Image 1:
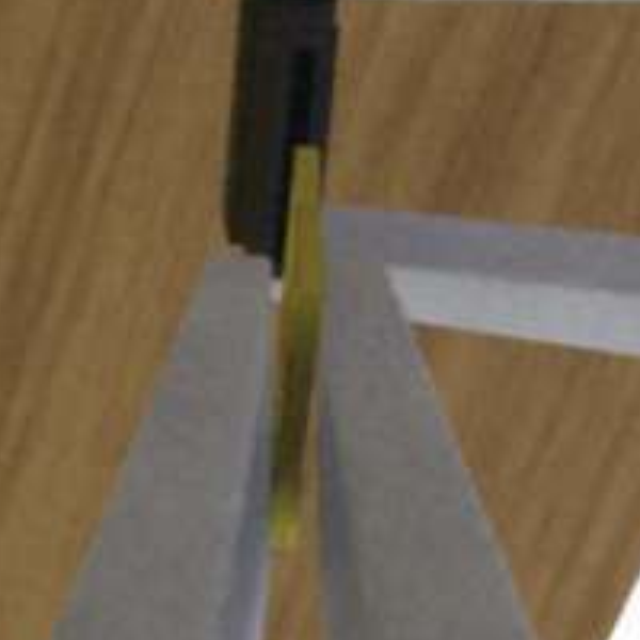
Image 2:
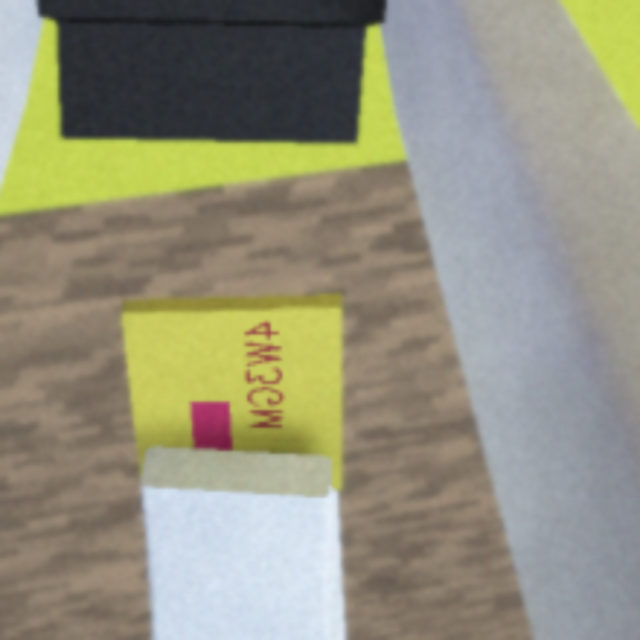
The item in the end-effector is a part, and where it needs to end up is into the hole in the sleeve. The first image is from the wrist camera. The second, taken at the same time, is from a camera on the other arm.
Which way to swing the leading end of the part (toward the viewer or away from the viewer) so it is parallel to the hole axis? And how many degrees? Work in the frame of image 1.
away, 1°
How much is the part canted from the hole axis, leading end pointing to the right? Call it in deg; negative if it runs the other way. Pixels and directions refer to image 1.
6
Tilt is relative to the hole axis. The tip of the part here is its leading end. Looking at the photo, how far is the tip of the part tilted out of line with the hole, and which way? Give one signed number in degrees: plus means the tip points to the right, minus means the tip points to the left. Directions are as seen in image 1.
6°
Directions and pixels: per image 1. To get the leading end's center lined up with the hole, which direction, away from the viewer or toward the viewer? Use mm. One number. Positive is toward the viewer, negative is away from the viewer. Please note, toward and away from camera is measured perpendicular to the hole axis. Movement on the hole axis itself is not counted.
1.8
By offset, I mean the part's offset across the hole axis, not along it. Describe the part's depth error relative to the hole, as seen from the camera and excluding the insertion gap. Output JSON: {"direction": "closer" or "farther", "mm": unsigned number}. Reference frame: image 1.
{"direction": "farther", "mm": 1.8}
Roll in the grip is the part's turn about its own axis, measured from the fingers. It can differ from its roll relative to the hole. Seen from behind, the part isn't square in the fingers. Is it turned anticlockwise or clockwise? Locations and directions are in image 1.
clockwise
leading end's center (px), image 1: [295, 263]
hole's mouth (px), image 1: [294, 158]
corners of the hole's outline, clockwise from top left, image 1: [293, 48], [317, 49], [295, 263], [272, 261]
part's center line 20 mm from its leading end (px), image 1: [294, 356]
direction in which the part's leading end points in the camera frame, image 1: [0.02, -0.45, 0.89]
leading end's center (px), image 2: [231, 302]
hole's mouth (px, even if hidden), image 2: [209, 122]
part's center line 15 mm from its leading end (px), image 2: [236, 392]
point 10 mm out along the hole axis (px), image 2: [207, 201]
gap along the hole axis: 25.7 mm
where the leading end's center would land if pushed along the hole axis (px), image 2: [237, 109]
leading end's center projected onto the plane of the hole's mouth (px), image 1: [272, 181]
